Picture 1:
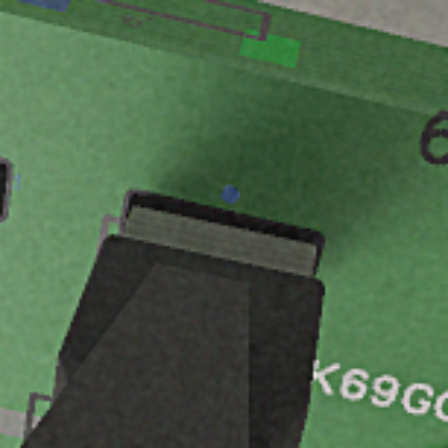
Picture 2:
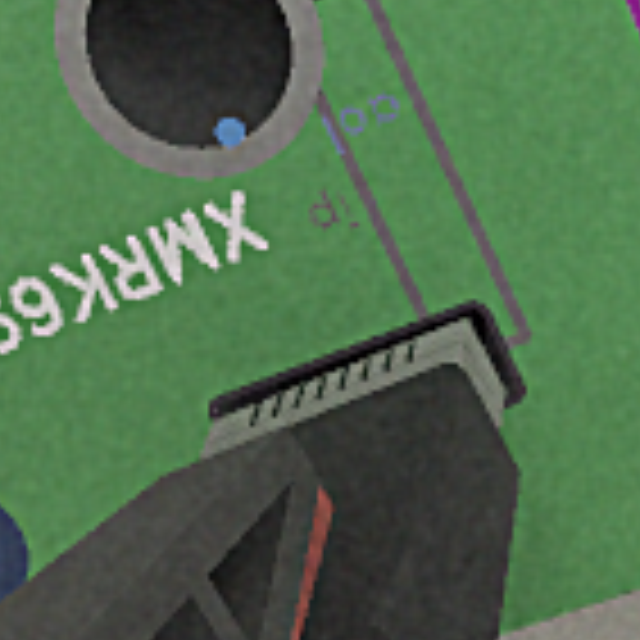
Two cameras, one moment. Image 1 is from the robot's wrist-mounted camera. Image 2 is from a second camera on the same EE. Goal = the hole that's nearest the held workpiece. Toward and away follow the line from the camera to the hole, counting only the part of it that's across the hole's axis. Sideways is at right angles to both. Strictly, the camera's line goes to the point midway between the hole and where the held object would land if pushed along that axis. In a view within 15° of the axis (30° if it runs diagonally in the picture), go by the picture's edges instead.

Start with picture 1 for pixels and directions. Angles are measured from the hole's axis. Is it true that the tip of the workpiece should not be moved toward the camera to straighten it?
No
